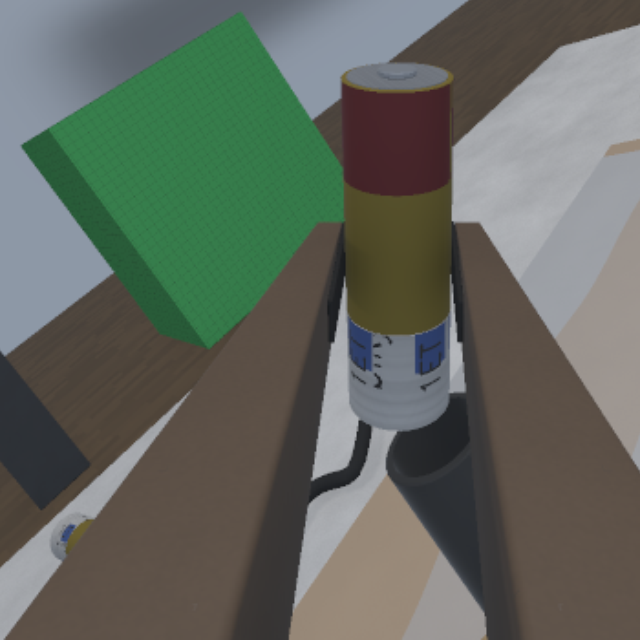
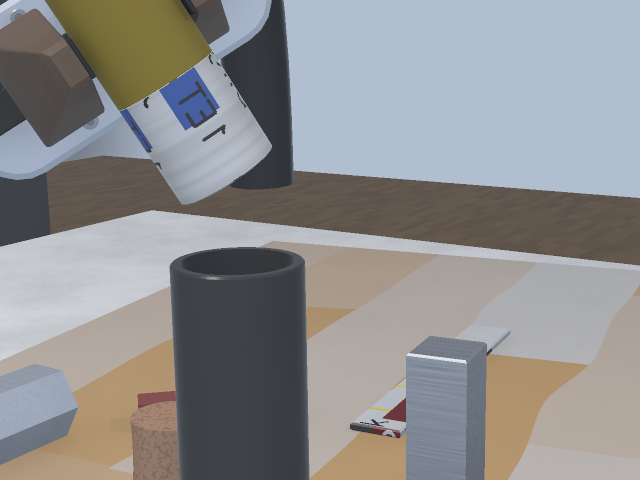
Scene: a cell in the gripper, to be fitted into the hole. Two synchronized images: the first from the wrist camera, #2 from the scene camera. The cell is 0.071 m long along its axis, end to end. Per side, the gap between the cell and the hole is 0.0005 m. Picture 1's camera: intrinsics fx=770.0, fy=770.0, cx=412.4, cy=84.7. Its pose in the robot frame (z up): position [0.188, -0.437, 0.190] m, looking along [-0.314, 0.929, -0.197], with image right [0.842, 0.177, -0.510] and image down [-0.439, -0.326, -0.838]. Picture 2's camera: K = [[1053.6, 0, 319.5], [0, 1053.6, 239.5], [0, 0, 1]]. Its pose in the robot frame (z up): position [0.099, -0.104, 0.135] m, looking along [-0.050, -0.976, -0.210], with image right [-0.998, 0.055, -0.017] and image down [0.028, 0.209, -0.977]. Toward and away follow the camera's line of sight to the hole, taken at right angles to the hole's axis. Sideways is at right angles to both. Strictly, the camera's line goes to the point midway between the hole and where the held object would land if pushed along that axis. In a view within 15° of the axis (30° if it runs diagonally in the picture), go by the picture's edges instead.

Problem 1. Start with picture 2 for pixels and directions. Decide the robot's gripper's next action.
Swing the cell's upper end 31° right and 3° to the far side, pivoting on its tip. Move the cell 1 mm right and 6 mm to the near side. Then guide it straight in.
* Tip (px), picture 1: [399, 397]
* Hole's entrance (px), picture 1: [435, 435]
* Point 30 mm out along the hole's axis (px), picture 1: [364, 330]
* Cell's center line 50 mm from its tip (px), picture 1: [397, 175]
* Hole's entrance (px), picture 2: [237, 261]
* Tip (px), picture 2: [227, 175]
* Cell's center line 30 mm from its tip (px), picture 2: [140, 42]
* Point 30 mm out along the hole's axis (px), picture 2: [232, 104]
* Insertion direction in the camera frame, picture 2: [0.02, 0.98, 0.21]
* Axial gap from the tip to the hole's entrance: 16 mm
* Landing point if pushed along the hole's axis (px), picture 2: [230, 254]
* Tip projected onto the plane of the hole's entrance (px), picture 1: [437, 453]
